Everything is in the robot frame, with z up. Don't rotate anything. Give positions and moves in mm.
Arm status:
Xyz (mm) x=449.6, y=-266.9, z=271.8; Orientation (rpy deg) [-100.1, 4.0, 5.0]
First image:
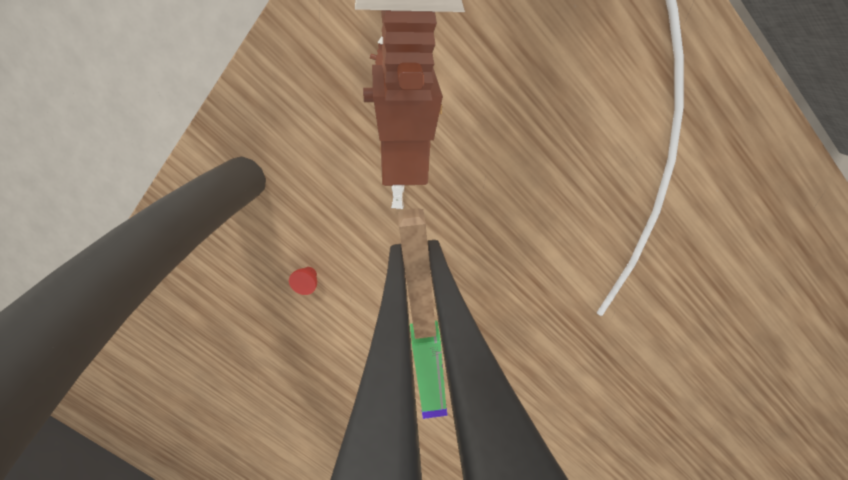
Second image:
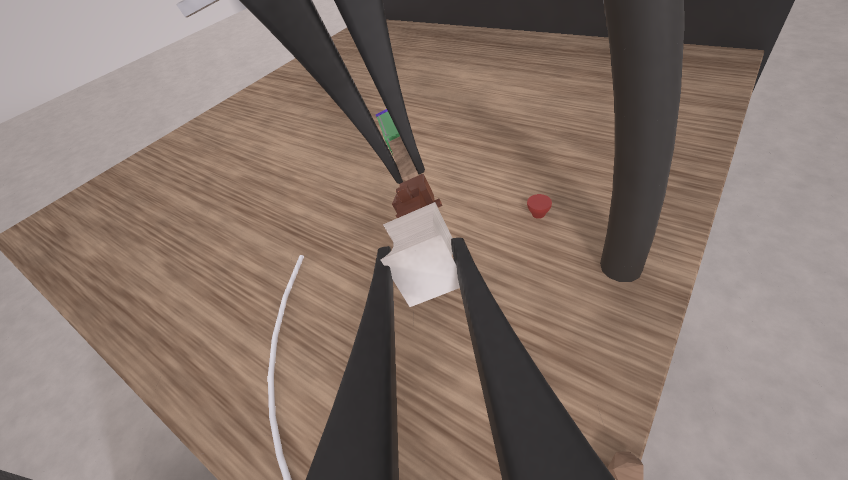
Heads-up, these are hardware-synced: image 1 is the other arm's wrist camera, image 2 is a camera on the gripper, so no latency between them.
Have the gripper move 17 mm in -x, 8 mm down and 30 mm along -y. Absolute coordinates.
x=432.6, y=-296.9, z=263.8
